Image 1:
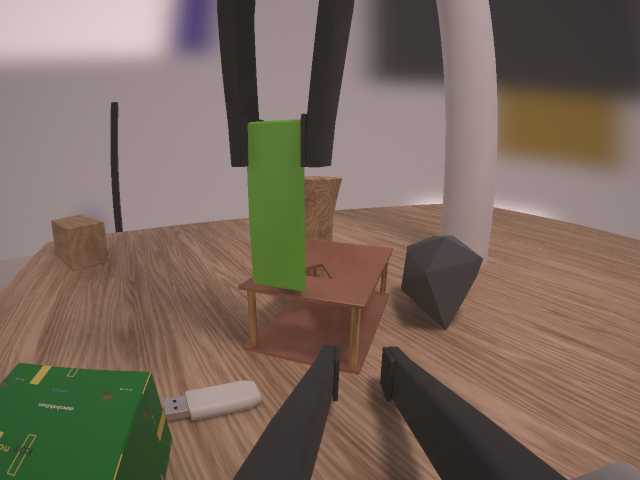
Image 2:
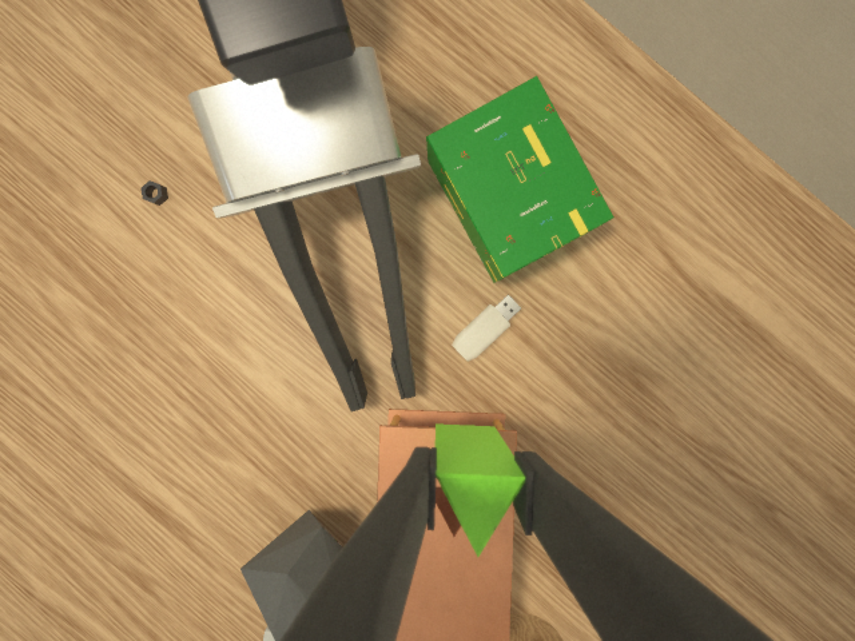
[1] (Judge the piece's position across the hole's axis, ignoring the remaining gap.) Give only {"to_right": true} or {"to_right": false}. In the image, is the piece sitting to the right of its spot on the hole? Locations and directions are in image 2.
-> {"to_right": true}
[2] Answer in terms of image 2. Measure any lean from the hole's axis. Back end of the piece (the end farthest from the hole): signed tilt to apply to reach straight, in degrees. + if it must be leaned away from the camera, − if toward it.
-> 3.1°
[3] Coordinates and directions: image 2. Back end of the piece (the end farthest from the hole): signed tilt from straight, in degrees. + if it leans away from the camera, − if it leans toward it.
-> -3.1°
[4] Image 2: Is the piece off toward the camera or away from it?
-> toward
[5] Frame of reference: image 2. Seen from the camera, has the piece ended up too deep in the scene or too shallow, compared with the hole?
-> Too shallow
